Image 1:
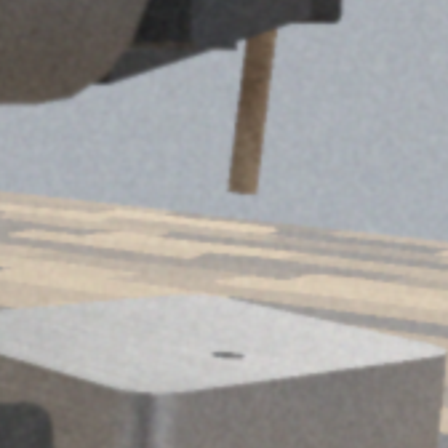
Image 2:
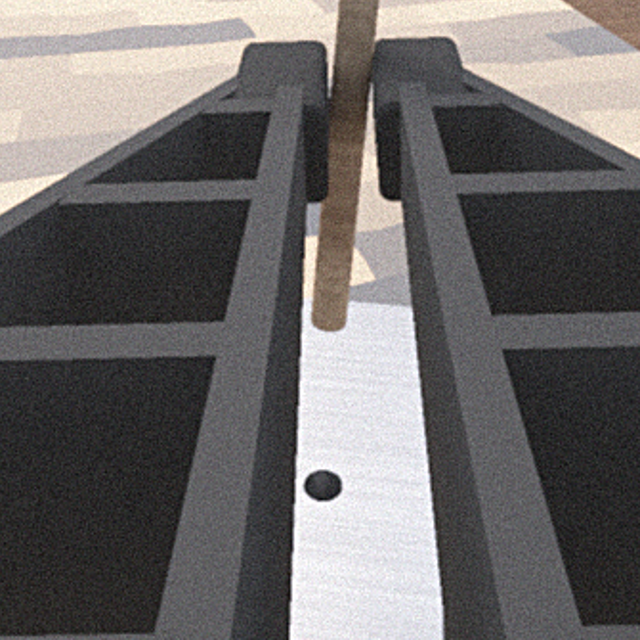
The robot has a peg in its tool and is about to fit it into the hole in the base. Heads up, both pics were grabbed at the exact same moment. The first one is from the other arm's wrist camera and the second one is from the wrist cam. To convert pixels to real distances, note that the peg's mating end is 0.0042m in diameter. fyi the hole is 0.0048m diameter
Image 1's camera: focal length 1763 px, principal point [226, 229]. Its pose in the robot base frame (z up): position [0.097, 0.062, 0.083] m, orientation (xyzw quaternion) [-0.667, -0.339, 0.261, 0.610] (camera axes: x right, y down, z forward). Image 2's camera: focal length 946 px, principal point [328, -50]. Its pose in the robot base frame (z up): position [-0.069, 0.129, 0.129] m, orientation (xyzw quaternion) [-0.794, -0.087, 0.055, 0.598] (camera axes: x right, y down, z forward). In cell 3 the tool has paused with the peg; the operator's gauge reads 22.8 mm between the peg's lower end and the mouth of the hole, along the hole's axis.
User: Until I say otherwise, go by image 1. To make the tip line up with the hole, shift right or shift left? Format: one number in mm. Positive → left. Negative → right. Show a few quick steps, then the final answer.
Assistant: Tip at [242, 192], hole at [227, 355]
Gap along the axis ≈ 22.8 mm
Pushed straight in, it lands at [231, 355]
Its miss has a component of 3.4 px right
Scale that way ≈ 7.19 px/mm
Offset = 3.4 / 7.19 = 0.5 mm
=> 0.5
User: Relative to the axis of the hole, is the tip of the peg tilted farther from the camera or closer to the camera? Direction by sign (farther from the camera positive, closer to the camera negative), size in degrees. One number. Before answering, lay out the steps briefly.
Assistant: If it were straight, the peg would be seen about 84° from end-on
It's seen about 82° from end-on
Its upper end leans 84 - 82 = 2° closer to the camera, so its tip points farther from the camera
=> 2
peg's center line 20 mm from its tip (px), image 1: [259, 47]
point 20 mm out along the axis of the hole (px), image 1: [237, 212]
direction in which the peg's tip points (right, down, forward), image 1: [-0.12, 0.98, 0.16]
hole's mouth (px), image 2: [323, 485]
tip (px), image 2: [328, 320]
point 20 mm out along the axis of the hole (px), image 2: [325, 343]
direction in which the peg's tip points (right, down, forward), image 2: [-0.08, 0.96, 0.27]
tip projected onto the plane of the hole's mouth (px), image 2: [325, 482]
